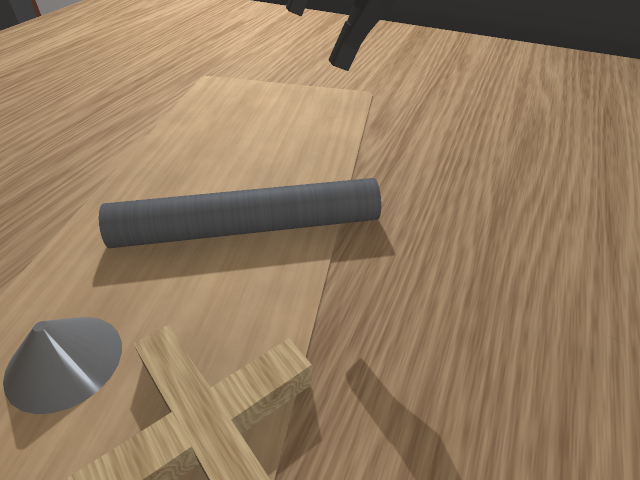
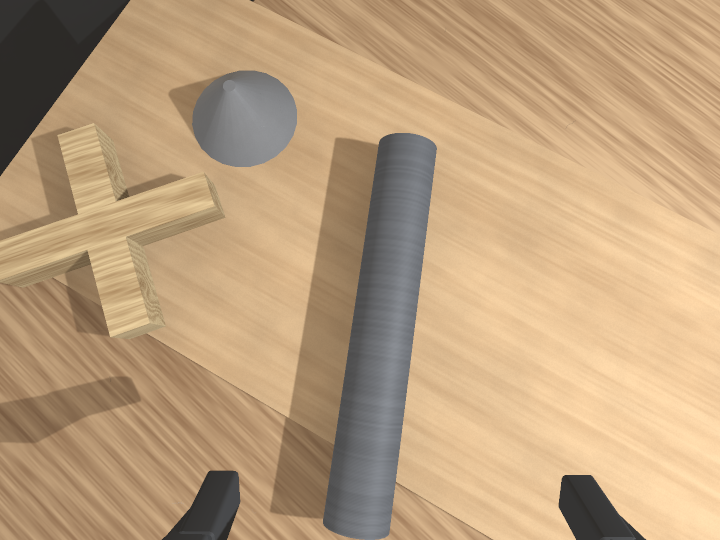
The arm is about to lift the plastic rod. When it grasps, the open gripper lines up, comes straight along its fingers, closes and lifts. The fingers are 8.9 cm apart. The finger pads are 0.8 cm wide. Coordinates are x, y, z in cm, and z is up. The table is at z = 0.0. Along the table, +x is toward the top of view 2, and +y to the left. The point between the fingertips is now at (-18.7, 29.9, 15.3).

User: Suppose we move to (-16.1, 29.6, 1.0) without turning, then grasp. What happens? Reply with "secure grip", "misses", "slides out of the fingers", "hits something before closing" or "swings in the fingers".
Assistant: secure grip

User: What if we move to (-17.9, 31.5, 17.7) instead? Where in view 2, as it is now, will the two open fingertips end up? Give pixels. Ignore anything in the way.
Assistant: (146, 474) and (529, 479)

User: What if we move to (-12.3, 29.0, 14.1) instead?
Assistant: (286, 269) and (558, 272)
